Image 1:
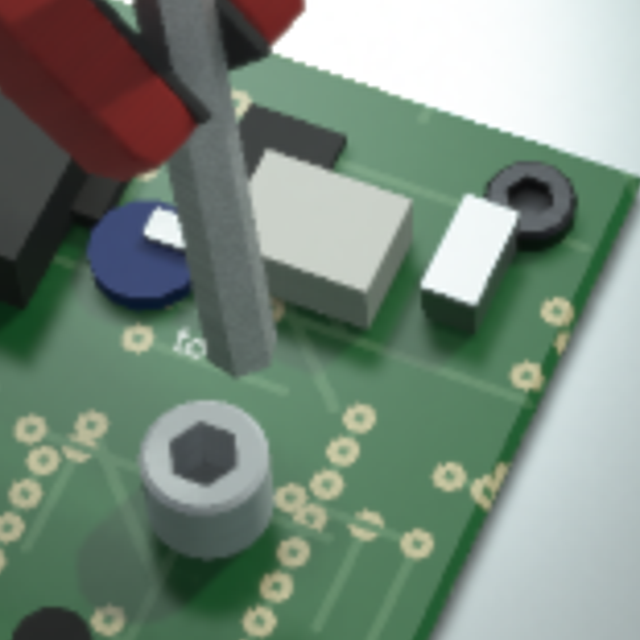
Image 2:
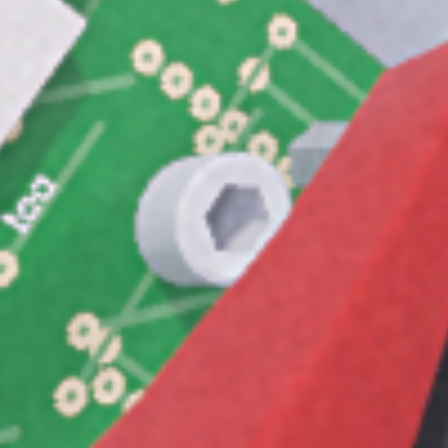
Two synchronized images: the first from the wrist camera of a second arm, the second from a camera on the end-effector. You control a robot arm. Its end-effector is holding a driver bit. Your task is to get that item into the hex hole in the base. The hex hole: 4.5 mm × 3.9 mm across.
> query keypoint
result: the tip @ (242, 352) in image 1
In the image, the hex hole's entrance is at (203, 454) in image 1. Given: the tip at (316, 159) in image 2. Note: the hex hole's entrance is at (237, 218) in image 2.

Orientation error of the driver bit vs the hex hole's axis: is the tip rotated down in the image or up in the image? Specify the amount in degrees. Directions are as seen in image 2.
Can't tell exactly from this view: probably between 23 degrees up and 5 degrees down. A closer look or another angle would help.
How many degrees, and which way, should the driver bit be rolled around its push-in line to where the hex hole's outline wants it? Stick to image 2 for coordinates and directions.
16° counterclockwise.
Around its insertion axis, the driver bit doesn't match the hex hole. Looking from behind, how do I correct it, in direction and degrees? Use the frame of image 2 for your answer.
Counter-clockwise by 16°
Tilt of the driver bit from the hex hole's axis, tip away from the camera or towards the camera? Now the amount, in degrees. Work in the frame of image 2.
Unclear from this view: somewhere between 18 degrees towards and 11 degrees away. I'd look again from closer, or from another side.
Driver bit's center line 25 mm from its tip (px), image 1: (186, 64)
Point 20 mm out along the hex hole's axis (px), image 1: (177, 275)
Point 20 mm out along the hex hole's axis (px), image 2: (401, 210)
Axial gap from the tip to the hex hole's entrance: 10 mm
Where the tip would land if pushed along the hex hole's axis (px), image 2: (236, 166)
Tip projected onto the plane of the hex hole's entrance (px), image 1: (253, 440)
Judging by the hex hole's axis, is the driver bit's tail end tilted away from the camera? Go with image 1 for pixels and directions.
Yes
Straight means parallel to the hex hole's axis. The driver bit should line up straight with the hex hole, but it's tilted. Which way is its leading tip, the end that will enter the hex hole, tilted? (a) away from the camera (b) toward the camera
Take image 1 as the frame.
b
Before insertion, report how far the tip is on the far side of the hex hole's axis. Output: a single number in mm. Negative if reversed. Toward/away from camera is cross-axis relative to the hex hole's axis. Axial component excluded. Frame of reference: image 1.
0
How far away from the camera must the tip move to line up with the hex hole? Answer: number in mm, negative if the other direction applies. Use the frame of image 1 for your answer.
0
